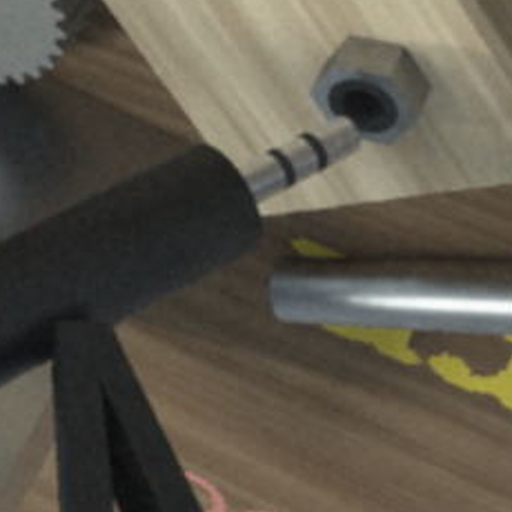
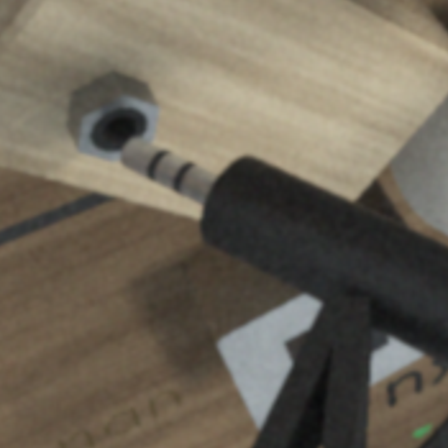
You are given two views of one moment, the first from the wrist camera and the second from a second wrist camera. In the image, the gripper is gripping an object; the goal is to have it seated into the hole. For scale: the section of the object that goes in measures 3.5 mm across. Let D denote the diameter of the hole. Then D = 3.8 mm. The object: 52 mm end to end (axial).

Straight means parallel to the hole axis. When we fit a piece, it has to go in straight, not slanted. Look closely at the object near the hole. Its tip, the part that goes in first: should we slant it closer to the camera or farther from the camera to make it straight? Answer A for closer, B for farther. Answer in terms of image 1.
B
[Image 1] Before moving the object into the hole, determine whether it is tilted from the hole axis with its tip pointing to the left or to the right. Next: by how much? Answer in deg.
Right, 30.2 degrees
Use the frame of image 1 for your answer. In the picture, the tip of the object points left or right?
right
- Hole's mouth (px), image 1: (362, 106)
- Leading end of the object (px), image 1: (351, 131)
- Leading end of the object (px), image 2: (128, 150)
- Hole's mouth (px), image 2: (119, 129)
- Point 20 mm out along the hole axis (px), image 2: (181, 261)
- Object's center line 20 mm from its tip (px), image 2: (279, 223)
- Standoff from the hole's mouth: 3.4 mm
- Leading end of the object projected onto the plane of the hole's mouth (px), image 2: (118, 129)
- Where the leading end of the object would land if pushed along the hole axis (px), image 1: (363, 106)
